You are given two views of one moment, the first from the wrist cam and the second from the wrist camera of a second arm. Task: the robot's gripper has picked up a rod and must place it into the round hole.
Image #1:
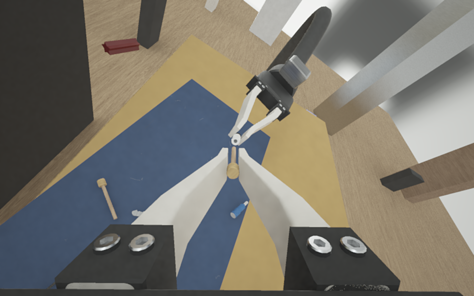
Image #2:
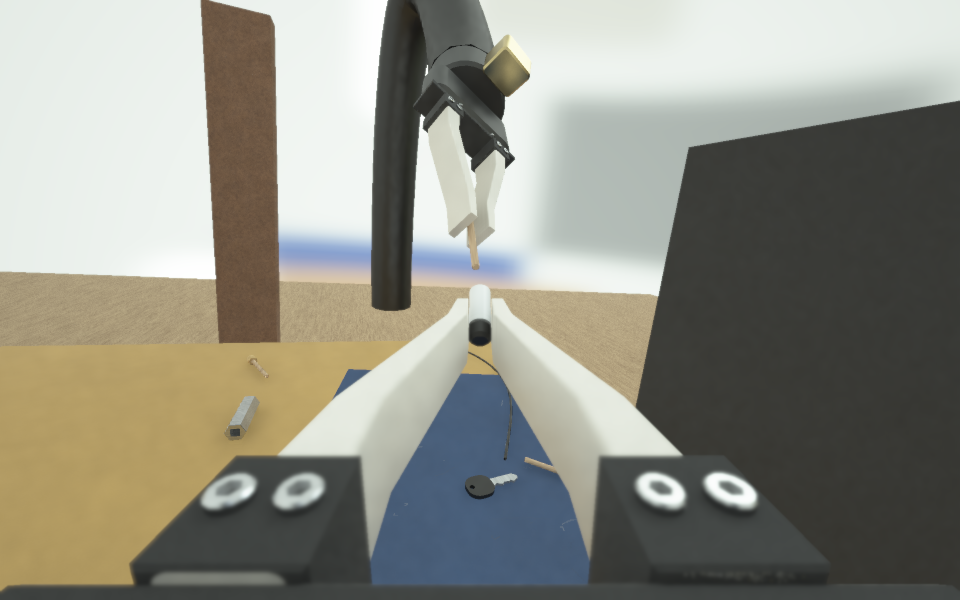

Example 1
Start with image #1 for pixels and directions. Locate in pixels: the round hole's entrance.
(235, 141)

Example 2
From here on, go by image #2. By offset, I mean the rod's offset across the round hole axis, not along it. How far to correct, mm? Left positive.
-2.1 mm

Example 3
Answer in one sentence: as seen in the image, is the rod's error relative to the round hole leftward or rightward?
Its error is leftward.

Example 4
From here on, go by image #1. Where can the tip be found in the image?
(233, 148)

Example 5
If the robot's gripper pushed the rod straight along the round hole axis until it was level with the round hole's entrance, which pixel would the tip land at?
(235, 143)

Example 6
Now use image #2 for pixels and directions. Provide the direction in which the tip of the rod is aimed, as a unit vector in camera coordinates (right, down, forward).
[0.09, 0.70, -0.71]

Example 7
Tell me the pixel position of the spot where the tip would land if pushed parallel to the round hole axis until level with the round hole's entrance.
(475, 295)

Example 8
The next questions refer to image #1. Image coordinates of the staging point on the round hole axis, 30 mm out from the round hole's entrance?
(233, 147)

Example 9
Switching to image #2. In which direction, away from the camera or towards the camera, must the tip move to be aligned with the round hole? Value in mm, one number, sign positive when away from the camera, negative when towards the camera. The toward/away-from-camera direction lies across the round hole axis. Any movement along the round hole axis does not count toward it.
-2.3

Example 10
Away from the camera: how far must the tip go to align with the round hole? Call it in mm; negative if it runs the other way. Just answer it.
-2.3

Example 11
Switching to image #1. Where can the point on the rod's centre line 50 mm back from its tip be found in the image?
(233, 167)

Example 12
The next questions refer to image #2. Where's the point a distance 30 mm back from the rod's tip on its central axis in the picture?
(471, 234)

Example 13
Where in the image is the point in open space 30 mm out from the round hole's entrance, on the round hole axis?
(479, 252)

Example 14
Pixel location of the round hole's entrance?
(479, 291)

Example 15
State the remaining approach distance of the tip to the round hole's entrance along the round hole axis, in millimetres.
20.5 mm

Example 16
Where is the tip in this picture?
(475, 267)

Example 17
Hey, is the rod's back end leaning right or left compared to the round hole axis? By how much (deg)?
Left, 5°

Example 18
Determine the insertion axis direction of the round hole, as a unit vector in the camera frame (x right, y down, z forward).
[0.00, 0.70, -0.72]

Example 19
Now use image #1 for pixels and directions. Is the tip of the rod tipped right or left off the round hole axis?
Left

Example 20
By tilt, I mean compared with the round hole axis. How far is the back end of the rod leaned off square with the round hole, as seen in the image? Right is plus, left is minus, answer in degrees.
4°

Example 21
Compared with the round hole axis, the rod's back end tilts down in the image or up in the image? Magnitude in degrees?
Down, 3°

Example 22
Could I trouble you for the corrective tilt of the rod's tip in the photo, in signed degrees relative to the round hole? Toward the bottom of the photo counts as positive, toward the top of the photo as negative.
+3°
